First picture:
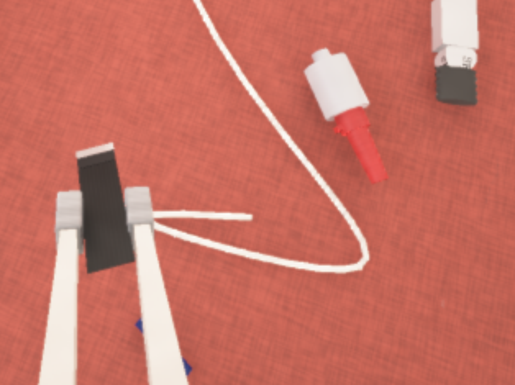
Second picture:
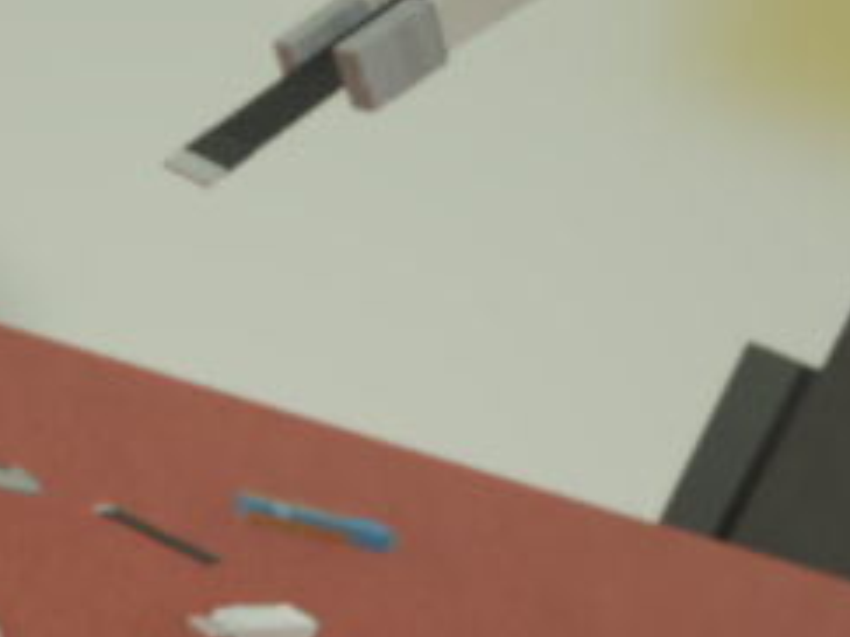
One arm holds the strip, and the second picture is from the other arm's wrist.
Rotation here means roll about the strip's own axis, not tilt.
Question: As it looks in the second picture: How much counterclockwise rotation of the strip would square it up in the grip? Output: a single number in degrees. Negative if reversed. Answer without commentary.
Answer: 11

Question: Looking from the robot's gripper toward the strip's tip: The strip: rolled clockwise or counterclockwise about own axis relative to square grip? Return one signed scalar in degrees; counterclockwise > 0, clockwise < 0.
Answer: 11

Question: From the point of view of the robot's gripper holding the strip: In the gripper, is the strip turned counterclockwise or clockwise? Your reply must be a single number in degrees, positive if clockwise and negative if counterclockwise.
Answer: -11
